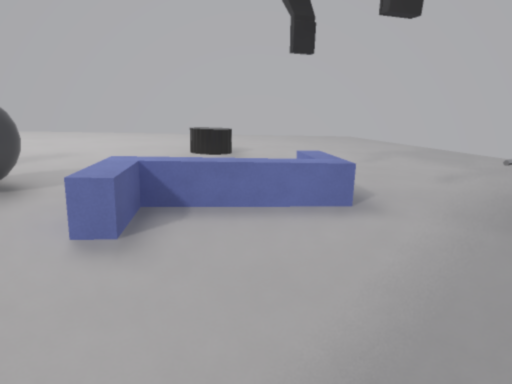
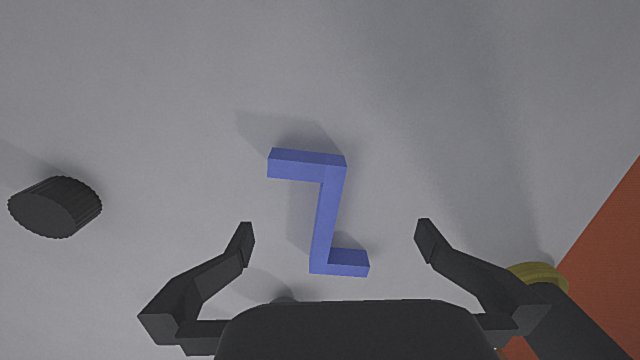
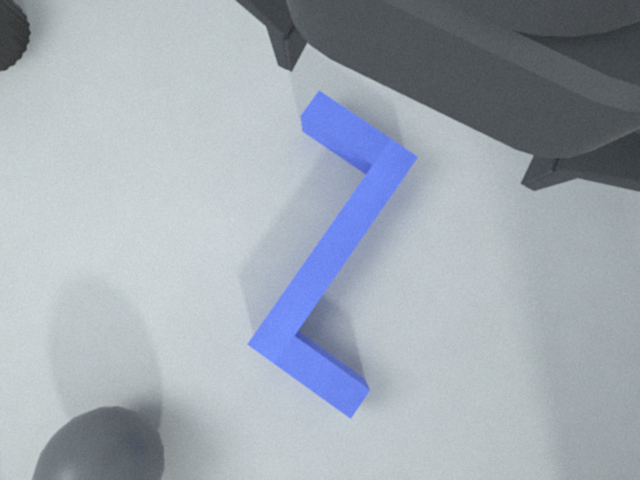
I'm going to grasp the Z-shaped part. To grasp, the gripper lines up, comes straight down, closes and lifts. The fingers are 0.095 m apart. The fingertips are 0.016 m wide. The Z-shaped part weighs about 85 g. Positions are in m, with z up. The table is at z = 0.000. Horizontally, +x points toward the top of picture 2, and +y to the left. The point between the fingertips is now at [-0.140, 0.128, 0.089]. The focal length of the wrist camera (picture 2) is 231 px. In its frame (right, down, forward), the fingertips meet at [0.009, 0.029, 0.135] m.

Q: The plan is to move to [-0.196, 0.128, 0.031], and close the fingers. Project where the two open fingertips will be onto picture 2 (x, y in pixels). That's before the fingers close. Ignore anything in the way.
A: [277, 233] and [380, 231]

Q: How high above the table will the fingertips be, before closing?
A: 0.031 m

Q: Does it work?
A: No

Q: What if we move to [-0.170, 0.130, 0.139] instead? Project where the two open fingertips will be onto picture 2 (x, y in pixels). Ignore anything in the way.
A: [233, 355] and [439, 350]

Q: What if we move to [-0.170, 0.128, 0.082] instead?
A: [262, 257] and [402, 254]

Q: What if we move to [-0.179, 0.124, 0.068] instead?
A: [273, 251] and [400, 248]

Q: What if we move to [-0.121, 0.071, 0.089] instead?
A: [354, 203] and [526, 200]
